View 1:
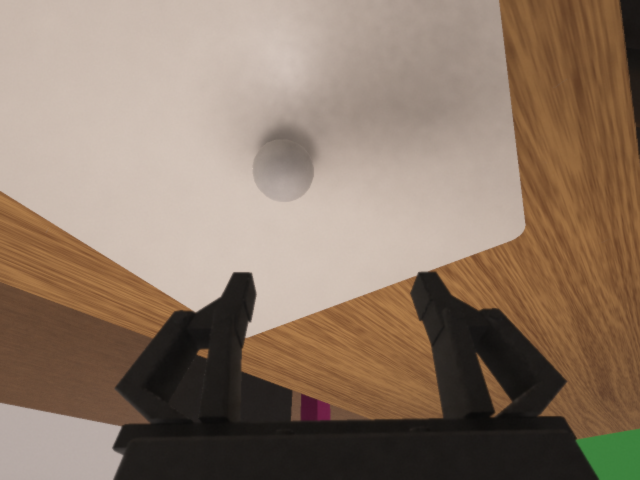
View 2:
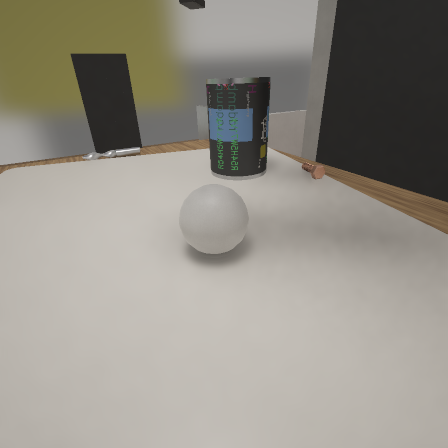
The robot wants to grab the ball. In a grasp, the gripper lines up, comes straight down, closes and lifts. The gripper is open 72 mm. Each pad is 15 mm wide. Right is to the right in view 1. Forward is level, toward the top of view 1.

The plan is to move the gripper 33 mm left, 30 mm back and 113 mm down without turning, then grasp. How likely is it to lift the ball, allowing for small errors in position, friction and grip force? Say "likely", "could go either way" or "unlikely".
unlikely

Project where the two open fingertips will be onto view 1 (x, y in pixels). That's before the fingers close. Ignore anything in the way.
[242, 202] and [328, 203]

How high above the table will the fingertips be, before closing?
30 mm

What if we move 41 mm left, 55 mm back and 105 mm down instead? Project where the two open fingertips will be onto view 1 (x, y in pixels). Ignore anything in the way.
[236, 231] and [319, 231]

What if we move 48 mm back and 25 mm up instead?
[261, 384] and [405, 382]

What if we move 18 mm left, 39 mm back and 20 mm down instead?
[239, 300] and [359, 299]

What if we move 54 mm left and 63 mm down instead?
[184, 205] and [299, 206]

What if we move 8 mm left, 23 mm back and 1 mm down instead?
[246, 312] and [388, 311]

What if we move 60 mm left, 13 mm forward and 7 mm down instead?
[112, 254] and [279, 254]

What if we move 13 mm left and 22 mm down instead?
[236, 250] and [376, 250]

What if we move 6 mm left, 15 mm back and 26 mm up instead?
[235, 356] and [408, 353]
